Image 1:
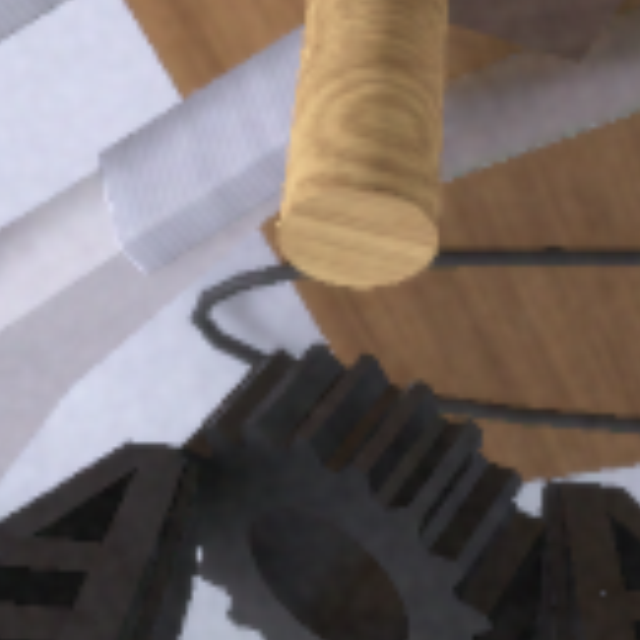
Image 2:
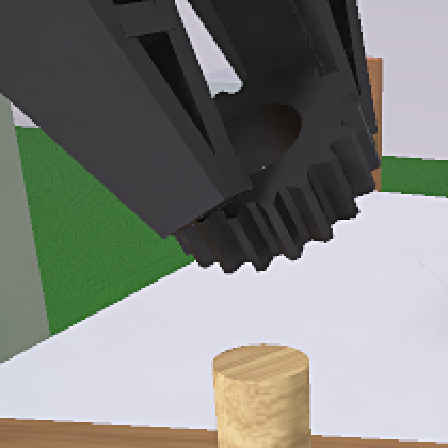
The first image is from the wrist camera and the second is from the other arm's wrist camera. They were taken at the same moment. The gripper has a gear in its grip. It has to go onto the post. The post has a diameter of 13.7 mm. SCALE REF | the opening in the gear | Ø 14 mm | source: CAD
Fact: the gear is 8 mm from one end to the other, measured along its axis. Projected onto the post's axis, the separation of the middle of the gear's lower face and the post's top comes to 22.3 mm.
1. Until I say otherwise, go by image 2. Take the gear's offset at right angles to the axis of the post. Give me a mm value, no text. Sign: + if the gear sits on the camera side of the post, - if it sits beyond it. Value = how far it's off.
-2.8

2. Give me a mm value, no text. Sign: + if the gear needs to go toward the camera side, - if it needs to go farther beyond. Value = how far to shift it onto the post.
2.8

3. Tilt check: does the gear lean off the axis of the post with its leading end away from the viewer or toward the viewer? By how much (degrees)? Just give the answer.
23 degrees away

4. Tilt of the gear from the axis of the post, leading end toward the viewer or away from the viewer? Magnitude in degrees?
23 degrees away
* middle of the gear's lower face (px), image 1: [391, 496]
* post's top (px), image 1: [358, 239]
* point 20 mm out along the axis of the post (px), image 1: [339, 458]
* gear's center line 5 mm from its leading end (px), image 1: [354, 546]
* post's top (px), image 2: [260, 361]
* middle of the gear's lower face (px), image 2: [276, 194]
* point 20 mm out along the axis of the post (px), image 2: [253, 217]
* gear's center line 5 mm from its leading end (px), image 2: [261, 163]
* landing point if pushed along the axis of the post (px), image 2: [282, 353]
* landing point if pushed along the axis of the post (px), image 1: [405, 250]
